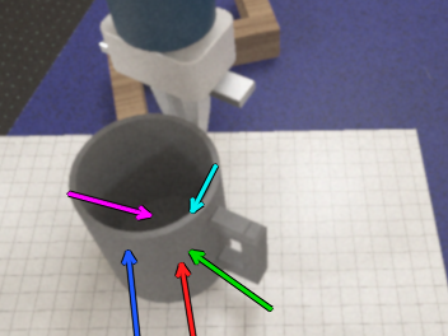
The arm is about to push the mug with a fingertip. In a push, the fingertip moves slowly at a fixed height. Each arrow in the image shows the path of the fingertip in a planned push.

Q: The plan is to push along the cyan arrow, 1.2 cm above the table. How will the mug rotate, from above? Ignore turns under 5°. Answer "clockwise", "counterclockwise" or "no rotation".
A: no rotation
